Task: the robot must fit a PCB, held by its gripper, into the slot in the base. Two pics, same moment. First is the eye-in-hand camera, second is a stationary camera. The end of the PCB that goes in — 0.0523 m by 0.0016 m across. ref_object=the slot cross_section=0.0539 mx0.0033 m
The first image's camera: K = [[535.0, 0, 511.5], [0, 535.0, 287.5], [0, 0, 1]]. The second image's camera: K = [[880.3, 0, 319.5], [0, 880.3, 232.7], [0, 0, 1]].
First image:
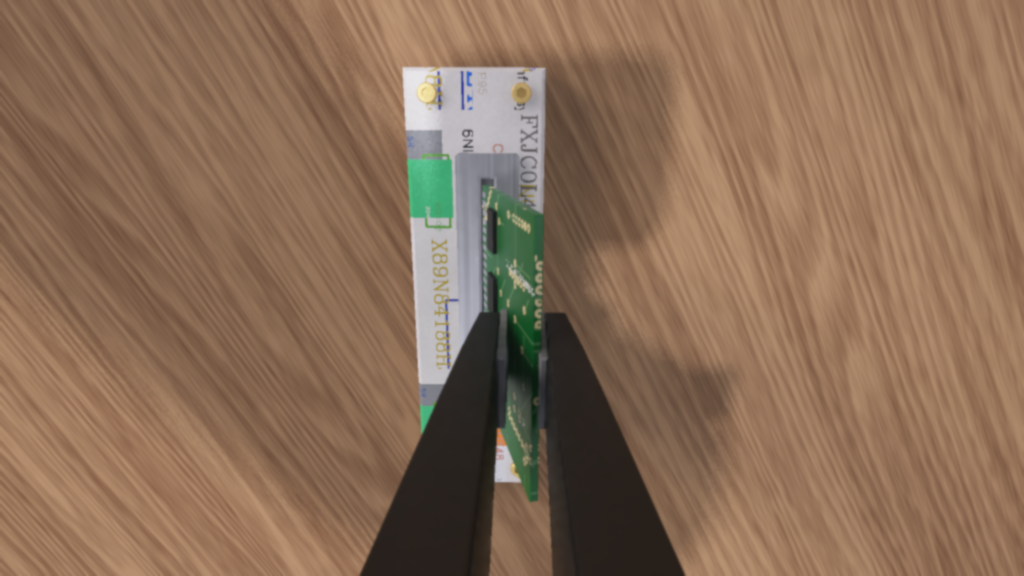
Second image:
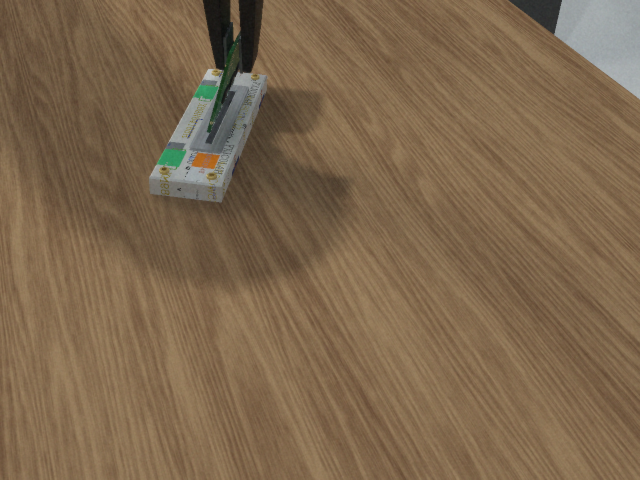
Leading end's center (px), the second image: (220, 106)
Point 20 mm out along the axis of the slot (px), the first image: (482, 315)
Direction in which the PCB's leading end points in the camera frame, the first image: [-0.24, -0.29, 0.93]
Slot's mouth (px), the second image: (221, 115)
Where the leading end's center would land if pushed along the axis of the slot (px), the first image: (488, 288)
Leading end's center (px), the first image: (486, 294)
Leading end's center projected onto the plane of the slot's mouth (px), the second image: (221, 115)
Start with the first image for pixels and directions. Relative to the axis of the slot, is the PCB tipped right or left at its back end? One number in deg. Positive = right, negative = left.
+14.5
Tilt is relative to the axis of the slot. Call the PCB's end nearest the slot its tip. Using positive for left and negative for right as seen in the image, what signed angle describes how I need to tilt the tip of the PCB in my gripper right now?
-14.5°
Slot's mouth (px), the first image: (488, 288)
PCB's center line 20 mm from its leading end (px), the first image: (505, 323)
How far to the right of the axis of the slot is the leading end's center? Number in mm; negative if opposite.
0.0
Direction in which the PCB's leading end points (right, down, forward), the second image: [-0.30, 0.74, 0.60]
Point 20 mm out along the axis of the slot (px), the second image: (220, 78)
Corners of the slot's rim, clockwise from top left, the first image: (480, 178), (493, 178), (495, 386), (483, 386)
